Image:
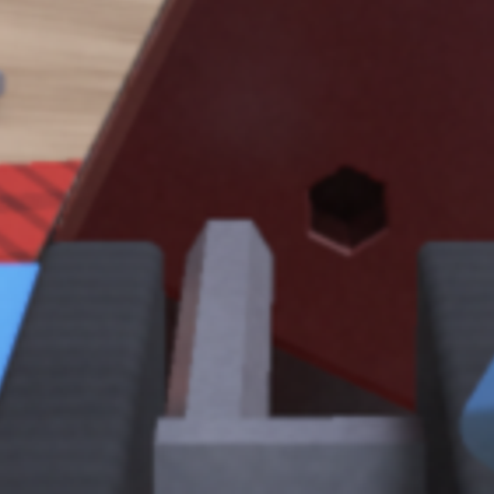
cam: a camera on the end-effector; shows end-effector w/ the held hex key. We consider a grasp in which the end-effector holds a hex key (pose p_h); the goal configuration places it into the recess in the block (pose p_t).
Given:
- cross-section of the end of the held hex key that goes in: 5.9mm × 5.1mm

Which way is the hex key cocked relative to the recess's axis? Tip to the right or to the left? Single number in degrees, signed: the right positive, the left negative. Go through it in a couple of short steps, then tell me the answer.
Tip at (229, 253)
30 mm back along its center line: (213, 453)
If it were straight, that would be at (217, 435)
The difference has a component of 4.0 px to the left
At about 18.21 px/mm, that's 4.0 / 18.21 = 0.2 mm
Its back end leans asin(0.2 / 30) = 0° that way
Final answer: 0
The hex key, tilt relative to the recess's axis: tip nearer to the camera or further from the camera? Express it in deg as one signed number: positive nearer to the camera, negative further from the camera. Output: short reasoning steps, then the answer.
If it were straight, the hex key would be seen about 19° from end-on
It's seen about 21° from end-on
Its back end leans 21 - 19 = 2° further from the camera, so its tip points nearer to the camera
Final answer: 2
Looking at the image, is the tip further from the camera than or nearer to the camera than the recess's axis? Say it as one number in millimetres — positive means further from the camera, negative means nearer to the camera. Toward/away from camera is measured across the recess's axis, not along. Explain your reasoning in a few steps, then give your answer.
Tip at (229, 253), recess at (348, 209)
Gap along the axis ≈ 10.9 mm
Pushed straight in, it lands at (233, 205)
Its miss has a component of 6.6 px nearer to the camera
Scale that way ≈ 12.87 px/mm
Offset = 6.6 / 12.87 = 0.5 mm
Final answer: -0.5
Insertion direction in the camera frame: [-0.02, -0.11, 0.99]
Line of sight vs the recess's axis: 18°
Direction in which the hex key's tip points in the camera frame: [-0.01, -0.15, 0.99]
